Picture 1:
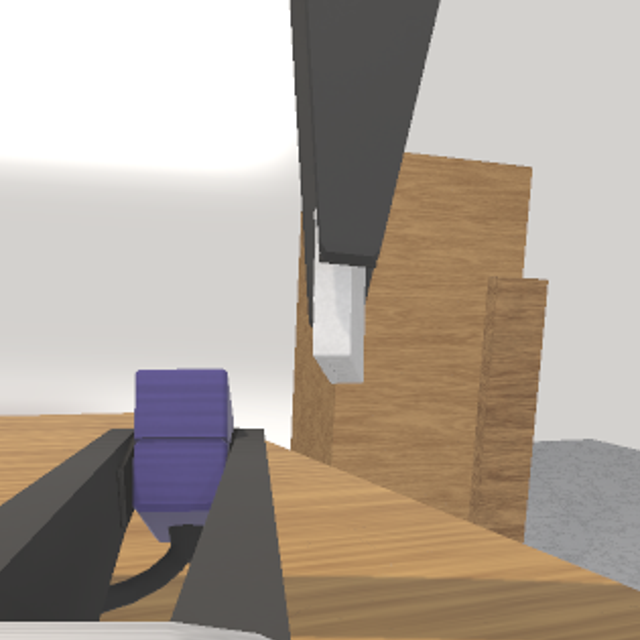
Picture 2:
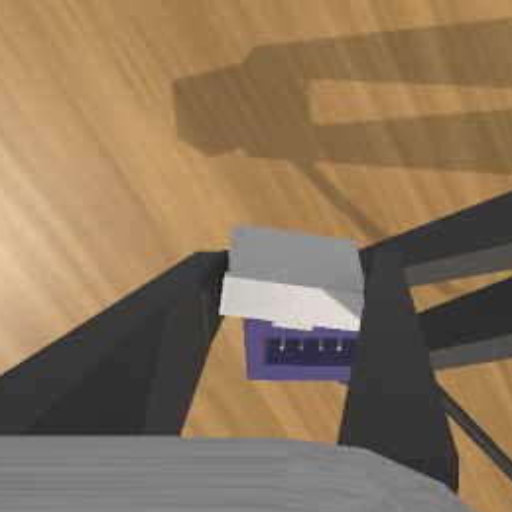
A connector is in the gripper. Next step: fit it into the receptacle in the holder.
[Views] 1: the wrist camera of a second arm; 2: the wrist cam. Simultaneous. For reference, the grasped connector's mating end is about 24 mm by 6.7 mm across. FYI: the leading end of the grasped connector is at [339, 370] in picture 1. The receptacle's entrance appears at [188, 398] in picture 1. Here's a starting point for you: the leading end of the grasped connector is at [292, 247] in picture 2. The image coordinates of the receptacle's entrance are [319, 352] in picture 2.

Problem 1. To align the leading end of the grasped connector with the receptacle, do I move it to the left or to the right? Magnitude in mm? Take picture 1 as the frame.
28.0 mm left
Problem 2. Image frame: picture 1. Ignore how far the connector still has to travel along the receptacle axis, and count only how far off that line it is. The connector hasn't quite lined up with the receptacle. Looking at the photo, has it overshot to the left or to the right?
It has overshot to the right.
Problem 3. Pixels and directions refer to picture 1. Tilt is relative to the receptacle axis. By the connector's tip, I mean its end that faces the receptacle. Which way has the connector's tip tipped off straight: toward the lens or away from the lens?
Away from the lens, by 6.9°.
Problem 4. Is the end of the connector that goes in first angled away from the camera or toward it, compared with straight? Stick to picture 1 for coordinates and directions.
away
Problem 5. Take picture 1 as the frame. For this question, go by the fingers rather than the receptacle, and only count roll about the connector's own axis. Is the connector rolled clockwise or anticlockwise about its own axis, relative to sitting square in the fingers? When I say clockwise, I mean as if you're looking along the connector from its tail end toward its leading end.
clockwise
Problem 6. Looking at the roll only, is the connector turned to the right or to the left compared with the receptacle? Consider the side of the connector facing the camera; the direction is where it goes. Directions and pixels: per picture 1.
left
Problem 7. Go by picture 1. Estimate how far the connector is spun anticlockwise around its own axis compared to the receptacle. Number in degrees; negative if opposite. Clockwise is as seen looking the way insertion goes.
-10.9
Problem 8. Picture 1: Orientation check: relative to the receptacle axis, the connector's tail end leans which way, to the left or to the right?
right
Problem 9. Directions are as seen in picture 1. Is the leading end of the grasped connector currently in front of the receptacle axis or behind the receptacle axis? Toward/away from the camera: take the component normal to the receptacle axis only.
behind
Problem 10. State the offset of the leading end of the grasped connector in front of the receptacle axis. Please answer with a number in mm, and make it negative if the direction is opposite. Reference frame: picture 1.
-4.2
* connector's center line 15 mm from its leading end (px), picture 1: [341, 293]
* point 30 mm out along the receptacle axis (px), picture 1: [189, 247]
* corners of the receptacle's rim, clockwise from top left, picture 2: [262, 337], [375, 338], [375, 366], [264, 365]
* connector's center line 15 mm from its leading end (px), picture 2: [294, 277]
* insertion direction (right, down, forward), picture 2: [0.00, -0.46, 0.89]
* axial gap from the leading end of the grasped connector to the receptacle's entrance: 6.5 mm
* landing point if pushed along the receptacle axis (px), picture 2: [295, 233]
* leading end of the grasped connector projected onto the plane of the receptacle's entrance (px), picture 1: [340, 403]
